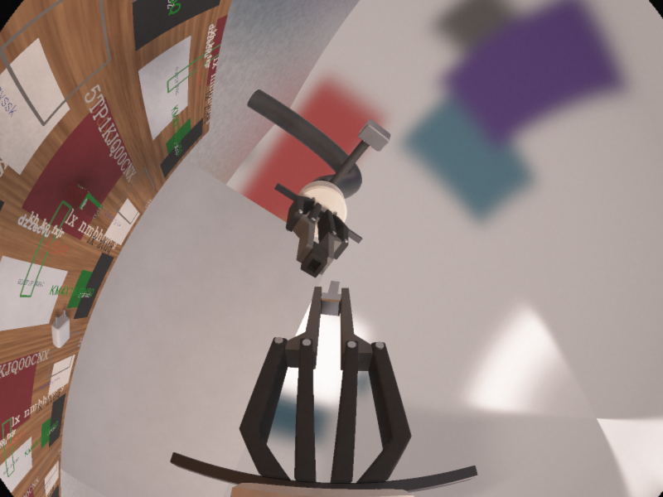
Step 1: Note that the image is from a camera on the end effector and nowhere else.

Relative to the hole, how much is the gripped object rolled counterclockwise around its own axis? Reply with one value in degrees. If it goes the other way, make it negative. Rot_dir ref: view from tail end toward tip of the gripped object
32.8
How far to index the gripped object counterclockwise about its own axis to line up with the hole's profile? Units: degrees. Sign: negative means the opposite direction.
-32.8
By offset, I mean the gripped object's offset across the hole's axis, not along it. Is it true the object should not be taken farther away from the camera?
Yes
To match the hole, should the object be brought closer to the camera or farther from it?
Closer
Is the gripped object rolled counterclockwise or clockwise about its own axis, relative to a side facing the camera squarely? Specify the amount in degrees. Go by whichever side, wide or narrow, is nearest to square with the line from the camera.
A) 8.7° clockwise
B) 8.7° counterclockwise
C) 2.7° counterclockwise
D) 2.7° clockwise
B
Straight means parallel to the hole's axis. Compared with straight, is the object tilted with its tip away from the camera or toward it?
It's tilted with its tip away from the camera.
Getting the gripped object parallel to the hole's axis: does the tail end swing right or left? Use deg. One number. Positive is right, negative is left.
8.0
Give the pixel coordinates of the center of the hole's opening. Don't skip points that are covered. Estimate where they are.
(313, 265)
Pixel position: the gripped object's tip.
(335, 286)
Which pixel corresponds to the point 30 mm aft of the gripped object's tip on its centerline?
(330, 307)
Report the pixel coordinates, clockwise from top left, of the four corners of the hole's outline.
(313, 258), (321, 263), (314, 272), (306, 268)
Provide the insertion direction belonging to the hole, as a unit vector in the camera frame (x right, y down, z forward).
[-0.03, -0.45, 0.89]
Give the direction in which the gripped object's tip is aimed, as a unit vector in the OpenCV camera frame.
[0.11, -0.36, 0.93]
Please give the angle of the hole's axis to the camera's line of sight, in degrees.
29.5°
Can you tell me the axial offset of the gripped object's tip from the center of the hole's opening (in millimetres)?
11.2 mm
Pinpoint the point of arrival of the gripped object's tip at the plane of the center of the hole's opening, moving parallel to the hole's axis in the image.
(334, 278)
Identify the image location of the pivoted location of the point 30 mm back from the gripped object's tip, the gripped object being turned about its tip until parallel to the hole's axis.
(336, 311)
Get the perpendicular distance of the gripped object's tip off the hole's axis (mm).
20.9 mm
